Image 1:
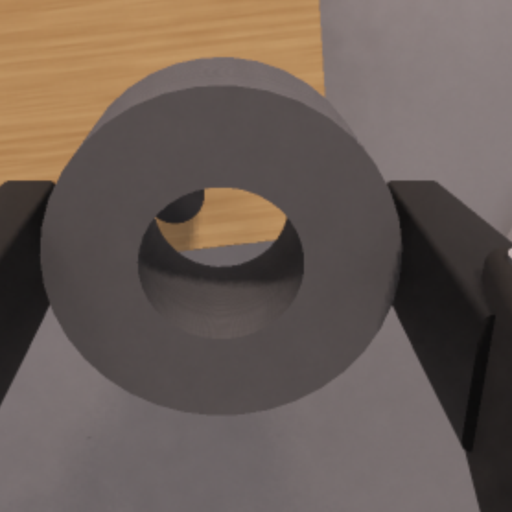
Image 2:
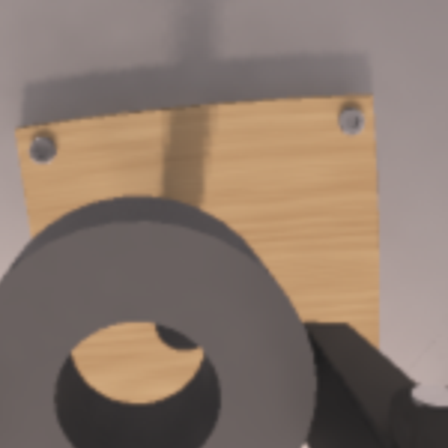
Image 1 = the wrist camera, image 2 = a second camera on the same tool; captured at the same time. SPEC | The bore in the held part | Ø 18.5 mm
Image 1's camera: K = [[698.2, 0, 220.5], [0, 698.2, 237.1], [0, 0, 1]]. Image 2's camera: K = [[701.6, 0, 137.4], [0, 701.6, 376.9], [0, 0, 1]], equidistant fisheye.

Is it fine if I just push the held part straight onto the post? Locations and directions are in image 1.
No. Move the held part 6.7 mm left. Then guide it straight on.
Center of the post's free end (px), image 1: [174, 195]
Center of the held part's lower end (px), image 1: [221, 205]
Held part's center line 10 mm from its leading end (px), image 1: [221, 233]
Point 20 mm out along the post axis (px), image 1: [167, 248]
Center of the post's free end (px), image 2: [185, 322]
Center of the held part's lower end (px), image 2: [137, 341]
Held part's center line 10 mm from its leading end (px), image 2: [137, 368]
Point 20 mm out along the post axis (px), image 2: [191, 377]
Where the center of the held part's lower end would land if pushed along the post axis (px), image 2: [138, 326]
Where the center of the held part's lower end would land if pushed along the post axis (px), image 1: [220, 191]
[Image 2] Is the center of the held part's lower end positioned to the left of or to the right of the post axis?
Left
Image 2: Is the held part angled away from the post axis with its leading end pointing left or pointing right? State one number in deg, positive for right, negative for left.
-1
